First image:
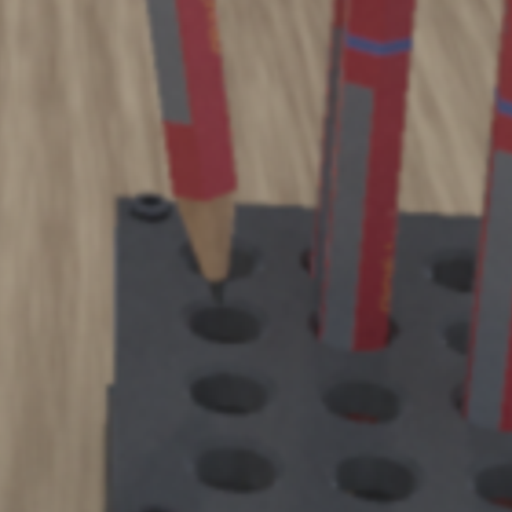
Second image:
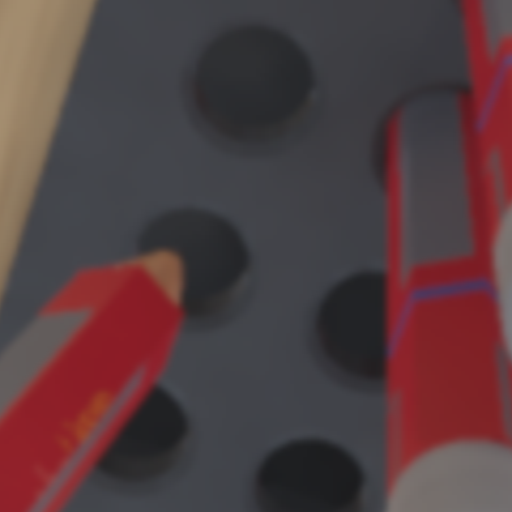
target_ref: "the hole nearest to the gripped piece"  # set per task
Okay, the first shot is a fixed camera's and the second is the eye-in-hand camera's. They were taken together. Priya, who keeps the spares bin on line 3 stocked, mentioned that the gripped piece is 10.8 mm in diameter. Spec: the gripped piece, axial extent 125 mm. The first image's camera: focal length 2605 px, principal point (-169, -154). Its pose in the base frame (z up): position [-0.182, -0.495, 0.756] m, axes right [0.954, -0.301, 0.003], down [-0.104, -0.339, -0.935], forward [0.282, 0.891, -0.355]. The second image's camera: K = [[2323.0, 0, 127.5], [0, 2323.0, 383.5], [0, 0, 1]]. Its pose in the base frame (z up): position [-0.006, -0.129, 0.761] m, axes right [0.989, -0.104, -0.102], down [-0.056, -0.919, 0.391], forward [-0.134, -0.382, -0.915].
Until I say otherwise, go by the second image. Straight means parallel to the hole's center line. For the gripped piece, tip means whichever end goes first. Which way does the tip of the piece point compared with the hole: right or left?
Right
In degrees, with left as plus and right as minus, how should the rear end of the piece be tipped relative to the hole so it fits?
-10°
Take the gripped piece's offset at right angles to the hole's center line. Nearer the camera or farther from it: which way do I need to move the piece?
Farther from it.
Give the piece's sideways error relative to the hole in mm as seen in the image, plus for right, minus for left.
-1 mm
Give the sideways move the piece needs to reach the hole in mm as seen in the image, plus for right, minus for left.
+1 mm
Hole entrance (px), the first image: (230, 388)
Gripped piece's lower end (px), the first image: (219, 303)
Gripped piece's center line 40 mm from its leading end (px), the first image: (187, 53)
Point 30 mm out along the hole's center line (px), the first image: (242, 203)
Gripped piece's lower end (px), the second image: (177, 253)
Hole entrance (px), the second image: (190, 267)
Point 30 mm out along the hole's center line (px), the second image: (162, 389)
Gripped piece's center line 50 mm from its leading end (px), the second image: (11, 452)
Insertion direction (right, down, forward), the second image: [0.10, -0.39, 0.91]
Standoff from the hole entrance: 11 mm
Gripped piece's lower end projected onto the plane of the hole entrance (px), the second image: (187, 214)
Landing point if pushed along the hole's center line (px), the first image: (215, 368)
